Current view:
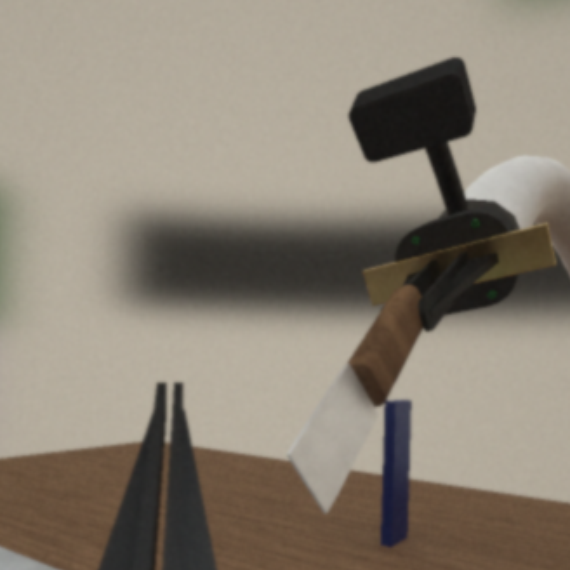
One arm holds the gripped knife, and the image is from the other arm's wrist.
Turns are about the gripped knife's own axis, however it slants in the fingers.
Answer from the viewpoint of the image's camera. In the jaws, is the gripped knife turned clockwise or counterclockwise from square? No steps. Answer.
Counterclockwise
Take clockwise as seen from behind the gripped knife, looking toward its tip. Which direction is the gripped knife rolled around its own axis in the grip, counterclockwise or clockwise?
Clockwise
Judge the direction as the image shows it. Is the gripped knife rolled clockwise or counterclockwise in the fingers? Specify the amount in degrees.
9 degrees counterclockwise
